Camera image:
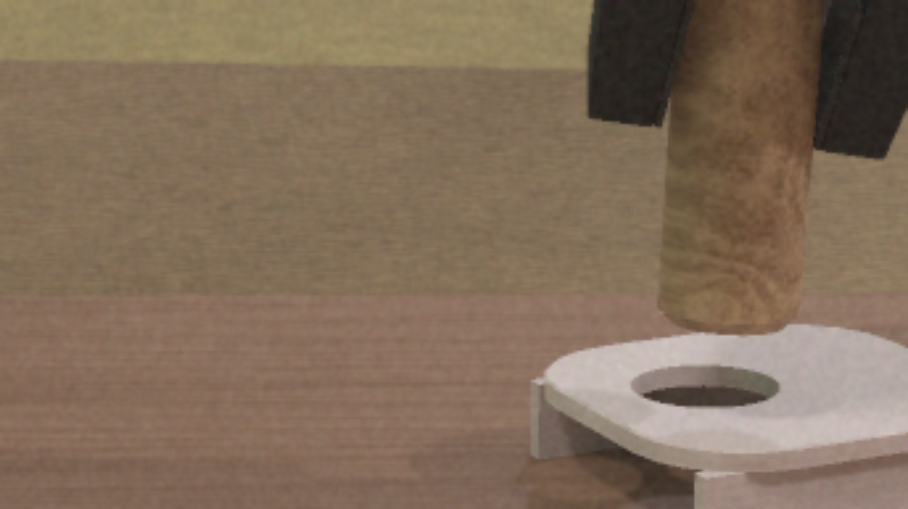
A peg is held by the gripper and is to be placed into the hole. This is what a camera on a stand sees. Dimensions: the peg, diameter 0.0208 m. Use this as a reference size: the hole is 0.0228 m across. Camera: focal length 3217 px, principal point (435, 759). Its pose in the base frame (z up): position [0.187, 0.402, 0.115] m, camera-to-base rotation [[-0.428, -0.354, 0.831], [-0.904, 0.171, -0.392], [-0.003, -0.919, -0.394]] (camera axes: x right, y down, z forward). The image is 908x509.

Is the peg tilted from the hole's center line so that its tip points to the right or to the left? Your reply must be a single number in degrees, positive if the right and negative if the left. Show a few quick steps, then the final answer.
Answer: Tip at (727, 323)
30 mm back along its center line: (742, 116)
If it were straight, that would be at (734, 118)
The difference has a component of 8.3 px to the right
At about 7.05 px/mm, that's 8.3 / 7.05 = 1.2 mm
Its top leans asin(1.2 / 30) = 2° that way, so its tip points to the left
So: -2
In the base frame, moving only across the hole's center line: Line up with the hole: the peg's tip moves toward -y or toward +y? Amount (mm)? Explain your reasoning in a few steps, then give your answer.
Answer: Move to the right ≈ -3.0 mm, along [-0.51, -0.86, 0.00]
Move away from the viewer ≈ 15.2 mm, along [0.86, -0.51, 0.00]
y: -3.0 × -0.86 + 15.2 × -0.51 = -5.2 mm
So: -y, 5.2 mm
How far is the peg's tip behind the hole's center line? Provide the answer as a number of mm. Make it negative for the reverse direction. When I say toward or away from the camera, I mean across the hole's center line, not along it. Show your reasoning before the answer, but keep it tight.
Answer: Tip at (727, 323), hole at (705, 386)
Gap along the axis ≈ 14.1 mm
Pushed straight in, it lands at (724, 416)
Its miss has a component of 29.5 px toward the viewer
Scale that way ≈ 1.94 px/mm
Offset = 29.5 / 1.94 = 15.2 mm
So: -15.2
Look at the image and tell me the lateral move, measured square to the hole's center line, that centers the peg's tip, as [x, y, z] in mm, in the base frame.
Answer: [14.6, -5.1, 0.0]
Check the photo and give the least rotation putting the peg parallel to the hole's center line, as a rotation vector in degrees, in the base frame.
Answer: [-4, -2, 0]
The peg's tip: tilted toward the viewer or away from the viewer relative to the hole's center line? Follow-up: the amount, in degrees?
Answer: toward, 4 degrees
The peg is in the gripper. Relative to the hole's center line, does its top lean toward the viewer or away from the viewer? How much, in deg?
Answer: away, 4 degrees
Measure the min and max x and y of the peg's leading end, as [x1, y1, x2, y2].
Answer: [670, 310, 784, 335]
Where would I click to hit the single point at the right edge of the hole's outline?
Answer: (780, 387)
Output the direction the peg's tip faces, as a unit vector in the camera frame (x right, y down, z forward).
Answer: [-0.04, 0.94, 0.34]
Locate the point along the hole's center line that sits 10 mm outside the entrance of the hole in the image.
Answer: (707, 322)
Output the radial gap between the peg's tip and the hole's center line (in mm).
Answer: 15.5 mm
